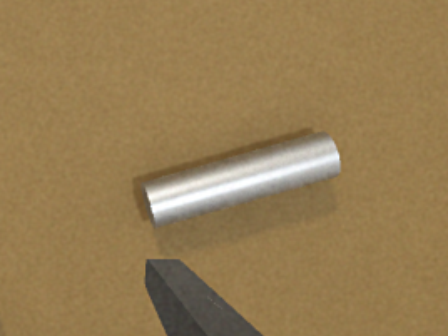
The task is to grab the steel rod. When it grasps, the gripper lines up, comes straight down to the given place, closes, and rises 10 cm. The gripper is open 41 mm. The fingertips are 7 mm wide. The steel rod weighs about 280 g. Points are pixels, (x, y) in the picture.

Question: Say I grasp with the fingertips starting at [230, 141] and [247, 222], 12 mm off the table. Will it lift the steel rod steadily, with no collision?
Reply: Yes
